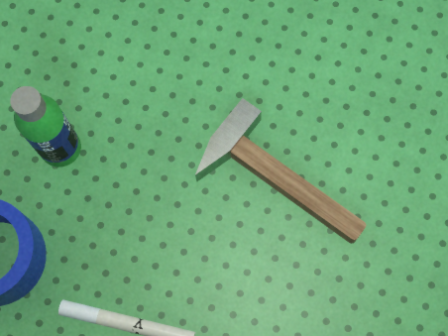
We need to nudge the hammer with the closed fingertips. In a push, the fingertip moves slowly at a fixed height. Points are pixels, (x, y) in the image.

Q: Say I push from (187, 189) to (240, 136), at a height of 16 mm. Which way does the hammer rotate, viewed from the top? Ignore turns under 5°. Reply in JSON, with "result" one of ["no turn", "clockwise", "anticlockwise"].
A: {"result": "no turn"}
